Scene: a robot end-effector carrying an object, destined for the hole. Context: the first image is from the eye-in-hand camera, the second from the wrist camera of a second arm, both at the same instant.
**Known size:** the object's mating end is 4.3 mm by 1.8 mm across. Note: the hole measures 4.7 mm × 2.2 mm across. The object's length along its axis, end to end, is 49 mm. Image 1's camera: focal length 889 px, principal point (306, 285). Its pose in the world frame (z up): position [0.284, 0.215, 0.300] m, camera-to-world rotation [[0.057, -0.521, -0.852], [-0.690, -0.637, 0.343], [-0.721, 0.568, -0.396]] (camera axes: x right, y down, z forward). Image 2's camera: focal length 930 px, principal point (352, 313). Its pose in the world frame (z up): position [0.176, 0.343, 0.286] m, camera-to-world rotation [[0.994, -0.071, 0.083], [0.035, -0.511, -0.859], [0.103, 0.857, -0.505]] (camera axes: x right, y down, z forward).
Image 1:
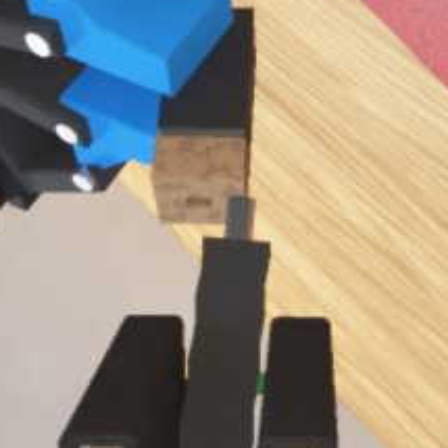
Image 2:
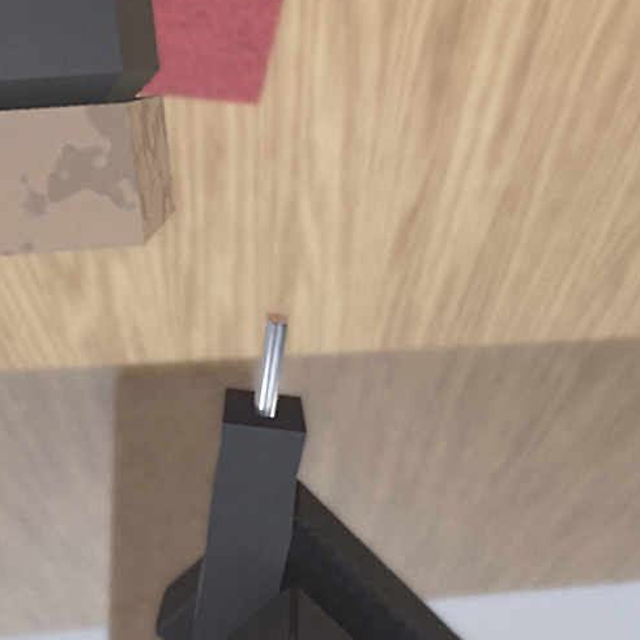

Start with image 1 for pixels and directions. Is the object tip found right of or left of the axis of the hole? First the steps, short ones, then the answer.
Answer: Tip at (242, 198), hole at (200, 202)
Gap along the axis ≈ 9.7 mm
Pushed straight in, it lands at (245, 149)
Its miss has a component of 40.6 px right
Scale that way ≈ 6.22 px/mm
Offset = 40.6 / 6.22 = 6.5 mm
Answer: right
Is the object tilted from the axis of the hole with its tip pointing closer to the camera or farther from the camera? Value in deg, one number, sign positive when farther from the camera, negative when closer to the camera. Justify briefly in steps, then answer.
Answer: If it were straight, the object would be seen about 52° from end-on
It's seen about 65° from end-on
Its rear end leans 65 - 52 = 13° farther from the camera, so its tip points closer to the camera
Answer: -13
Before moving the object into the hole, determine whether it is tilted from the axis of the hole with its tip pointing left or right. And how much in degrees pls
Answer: right, 2 degrees
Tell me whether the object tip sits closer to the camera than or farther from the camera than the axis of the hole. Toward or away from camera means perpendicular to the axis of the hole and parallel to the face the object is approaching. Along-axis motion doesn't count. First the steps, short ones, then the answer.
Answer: Image 1: tip at (242, 198), hole at (200, 202)
Image 2: tip at (277, 318), hole at (73, 232)
Let g be the gap along the axis, d the offset away from image 1's camera, and s the offset to the right in image 1
s ≈ 6.5 mm
In image 1 it looks -1.2 mm out along the axis: 0.8 g + 0.61 d - 0.02 s = -1.2
In image 2 it looks 15.2 mm across the axis (right is positive): -0.99 d + 0.13 s = 15.2
Solving: g = 9.7 mm, d = -14.5 mm
Answer: closer
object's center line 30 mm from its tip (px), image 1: (221, 395)
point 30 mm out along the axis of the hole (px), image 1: (185, 361)
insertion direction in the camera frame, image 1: [0.01, -0.84, 0.54]
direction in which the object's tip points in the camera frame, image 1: [0.07, -0.94, 0.33]
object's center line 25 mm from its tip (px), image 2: (237, 592)
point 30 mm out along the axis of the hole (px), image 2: (126, 603)
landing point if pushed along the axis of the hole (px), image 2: (267, 202)
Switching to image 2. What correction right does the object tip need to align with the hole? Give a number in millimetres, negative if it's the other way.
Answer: -14.6
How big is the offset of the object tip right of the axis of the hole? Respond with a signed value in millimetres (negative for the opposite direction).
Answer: 14.6
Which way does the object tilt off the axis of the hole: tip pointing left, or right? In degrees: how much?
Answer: right, 13 degrees
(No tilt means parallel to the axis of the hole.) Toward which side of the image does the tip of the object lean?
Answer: Right
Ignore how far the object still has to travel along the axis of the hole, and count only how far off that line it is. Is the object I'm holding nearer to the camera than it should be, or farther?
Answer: It's farther than it should be.
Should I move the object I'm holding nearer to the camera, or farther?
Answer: I should move it nearer.
